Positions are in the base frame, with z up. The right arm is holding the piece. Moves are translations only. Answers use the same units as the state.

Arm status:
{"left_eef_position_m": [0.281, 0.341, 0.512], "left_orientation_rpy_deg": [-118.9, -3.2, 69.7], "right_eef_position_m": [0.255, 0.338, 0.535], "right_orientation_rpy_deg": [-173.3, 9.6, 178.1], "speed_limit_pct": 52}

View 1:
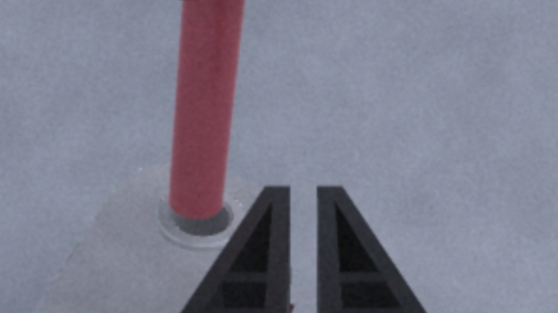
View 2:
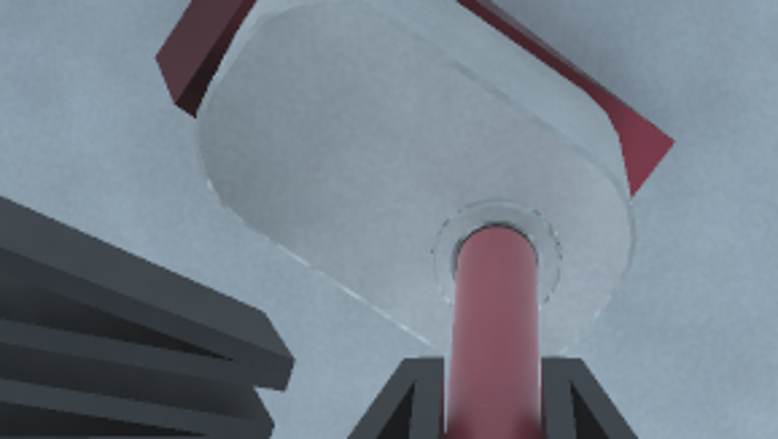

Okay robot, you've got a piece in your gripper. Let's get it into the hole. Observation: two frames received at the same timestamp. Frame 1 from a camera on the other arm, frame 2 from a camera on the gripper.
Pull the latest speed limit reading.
52%

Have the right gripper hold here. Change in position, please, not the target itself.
[0.000, 0.000, 0.000]
